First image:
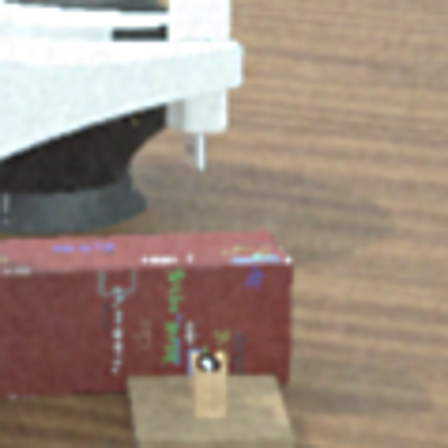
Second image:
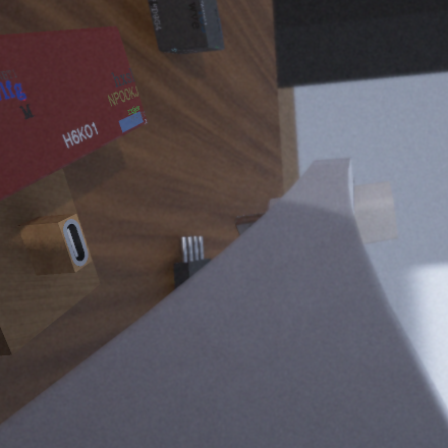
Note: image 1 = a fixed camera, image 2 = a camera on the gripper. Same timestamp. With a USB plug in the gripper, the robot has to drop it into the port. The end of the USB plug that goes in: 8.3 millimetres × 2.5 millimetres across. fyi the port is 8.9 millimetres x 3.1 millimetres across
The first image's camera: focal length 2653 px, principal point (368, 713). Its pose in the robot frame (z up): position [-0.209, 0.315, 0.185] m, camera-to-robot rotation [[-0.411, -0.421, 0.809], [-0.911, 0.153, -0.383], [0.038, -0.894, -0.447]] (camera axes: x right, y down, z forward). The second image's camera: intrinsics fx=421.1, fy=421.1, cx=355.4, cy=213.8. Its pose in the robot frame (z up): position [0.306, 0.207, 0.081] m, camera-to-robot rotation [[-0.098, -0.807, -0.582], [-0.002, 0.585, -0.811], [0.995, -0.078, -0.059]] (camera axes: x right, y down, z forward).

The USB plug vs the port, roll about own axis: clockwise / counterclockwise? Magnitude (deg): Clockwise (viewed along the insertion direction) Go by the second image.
counterclockwise, 17.7°
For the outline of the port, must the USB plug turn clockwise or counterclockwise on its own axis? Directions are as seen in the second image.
clockwise
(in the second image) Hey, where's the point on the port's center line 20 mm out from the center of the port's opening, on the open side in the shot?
(162, 236)
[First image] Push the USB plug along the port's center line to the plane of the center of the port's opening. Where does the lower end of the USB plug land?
(192, 362)
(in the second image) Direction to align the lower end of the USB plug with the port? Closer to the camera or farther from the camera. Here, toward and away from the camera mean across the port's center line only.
farther
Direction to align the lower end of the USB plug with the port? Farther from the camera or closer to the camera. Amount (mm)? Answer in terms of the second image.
farther, 3.1 mm
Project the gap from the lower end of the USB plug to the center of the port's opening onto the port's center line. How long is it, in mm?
38.6 mm
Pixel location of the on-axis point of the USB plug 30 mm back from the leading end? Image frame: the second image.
(381, 211)
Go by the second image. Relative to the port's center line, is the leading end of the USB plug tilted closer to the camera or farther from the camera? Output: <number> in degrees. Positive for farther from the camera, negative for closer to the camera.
-0.4
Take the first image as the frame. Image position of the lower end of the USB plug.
(194, 166)
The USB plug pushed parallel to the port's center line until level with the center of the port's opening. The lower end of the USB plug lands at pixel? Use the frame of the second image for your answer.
(65, 247)
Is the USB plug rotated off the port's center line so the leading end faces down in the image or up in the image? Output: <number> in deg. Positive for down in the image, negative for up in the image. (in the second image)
4.4
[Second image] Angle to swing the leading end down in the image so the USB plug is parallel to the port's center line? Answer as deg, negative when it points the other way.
-4.4
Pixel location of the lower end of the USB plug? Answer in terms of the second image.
(240, 233)
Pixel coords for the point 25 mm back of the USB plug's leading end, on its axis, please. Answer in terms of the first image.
(199, 30)
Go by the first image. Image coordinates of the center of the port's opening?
(208, 362)
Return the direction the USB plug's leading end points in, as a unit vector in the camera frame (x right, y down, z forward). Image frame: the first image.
[-0.06, 0.92, 0.38]
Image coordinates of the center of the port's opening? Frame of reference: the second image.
(75, 242)
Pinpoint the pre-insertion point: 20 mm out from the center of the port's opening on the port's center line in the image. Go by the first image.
(209, 262)
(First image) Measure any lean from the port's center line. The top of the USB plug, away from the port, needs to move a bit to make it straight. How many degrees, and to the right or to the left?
1.6° to the left
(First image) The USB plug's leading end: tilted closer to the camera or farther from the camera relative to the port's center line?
closer
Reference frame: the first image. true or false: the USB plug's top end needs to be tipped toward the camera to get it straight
true
